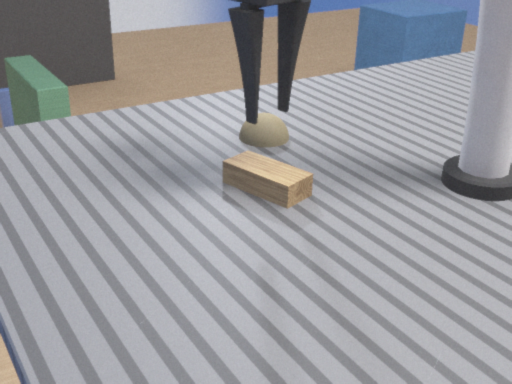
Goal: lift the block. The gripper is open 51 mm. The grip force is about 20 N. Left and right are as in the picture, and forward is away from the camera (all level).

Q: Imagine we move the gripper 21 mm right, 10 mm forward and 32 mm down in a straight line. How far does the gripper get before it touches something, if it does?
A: All the way
